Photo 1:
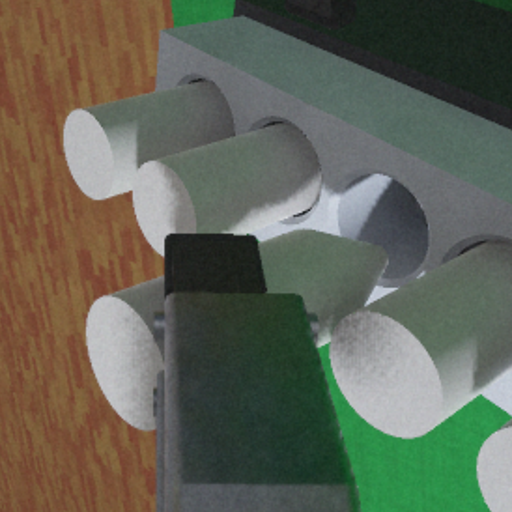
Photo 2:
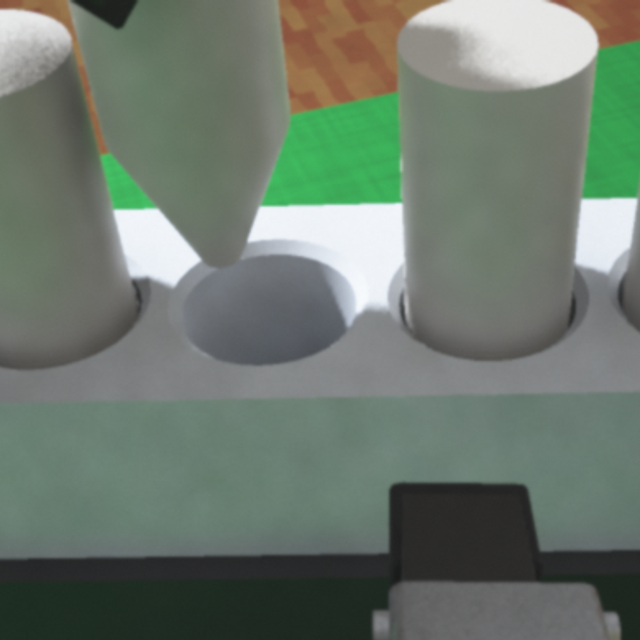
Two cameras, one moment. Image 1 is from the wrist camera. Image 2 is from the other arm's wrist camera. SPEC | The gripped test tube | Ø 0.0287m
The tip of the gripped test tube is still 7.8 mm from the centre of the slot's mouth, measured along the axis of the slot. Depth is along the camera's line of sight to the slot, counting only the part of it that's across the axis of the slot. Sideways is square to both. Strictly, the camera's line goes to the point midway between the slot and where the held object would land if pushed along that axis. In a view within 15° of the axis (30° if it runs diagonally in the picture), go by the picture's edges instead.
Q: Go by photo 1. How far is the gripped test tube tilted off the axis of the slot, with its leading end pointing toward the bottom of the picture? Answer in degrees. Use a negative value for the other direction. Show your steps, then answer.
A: Leading end at [377, 257]
50 mm back along its center line: [243, 313]
If it were straight, that would be at [241, 323]
The difference has a component of 8.1 px toward the top of the picture
At about 4.37 px/mm, that's 8.1 / 4.37 = 1.9 mm
Its rear end leans asin(1.9 / 50) = 2° that way, so its leading end points toward the bottom of the picture
Answer: 2
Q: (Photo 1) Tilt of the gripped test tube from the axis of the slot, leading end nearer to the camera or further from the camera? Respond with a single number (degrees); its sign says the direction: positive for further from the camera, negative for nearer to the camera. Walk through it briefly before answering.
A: Leading end at [377, 257]
50 mm back along its center line: [243, 313]
If it were straight, that would be at [241, 323]
The difference has a component of 5.2 px nearer to the camera
At about 2.56 px/mm, that's 5.2 / 2.56 = 2.0 mm
Its rear end leans asin(2.0 / 50) = 2° that way, so its leading end points further from the camera
Answer: 2
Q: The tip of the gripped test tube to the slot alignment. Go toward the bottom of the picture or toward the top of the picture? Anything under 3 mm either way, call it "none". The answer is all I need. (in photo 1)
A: up
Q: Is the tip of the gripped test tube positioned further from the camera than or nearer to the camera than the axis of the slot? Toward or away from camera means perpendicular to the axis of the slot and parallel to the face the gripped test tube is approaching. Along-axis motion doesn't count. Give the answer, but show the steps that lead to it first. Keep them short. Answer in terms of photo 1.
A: Photo 1: leading end at [377, 257], slot at [376, 229]
Photo 2: leading end at [221, 254], slot at [268, 298]
Let g be the gap along the axis, d the offset away from photo 1's camera, and s the offset downward in photo 1
s ≈ 7.1 mm
In photo 1 it looks 3.0 mm out along the axis: 0.67 g + 0.74 d - 0.02 s = 3.0
In photo 2 it looks -6.8 mm across the axis (right is positive): 0.76 d - 0.65 s = -6.8
Solving: g = 7.9 mm, d = -2.9 mm
Answer: nearer
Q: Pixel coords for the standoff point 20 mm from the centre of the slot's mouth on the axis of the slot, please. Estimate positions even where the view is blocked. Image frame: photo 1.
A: [328, 250]
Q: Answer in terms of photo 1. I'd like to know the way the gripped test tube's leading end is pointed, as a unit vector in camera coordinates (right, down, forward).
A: [0.78, -0.24, 0.58]
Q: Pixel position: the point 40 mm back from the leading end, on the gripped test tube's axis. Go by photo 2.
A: [181, 36]
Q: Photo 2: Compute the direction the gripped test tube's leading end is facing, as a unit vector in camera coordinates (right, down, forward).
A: [0.03, 0.65, 0.76]
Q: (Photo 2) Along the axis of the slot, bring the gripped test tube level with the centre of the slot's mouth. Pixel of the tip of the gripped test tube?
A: [228, 290]
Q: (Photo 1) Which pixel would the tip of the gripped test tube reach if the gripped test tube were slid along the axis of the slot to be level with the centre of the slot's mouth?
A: [395, 248]
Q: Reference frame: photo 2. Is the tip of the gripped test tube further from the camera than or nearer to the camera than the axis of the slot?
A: further
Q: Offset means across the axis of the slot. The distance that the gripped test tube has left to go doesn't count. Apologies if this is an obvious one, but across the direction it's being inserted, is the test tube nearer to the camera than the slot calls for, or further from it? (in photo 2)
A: further
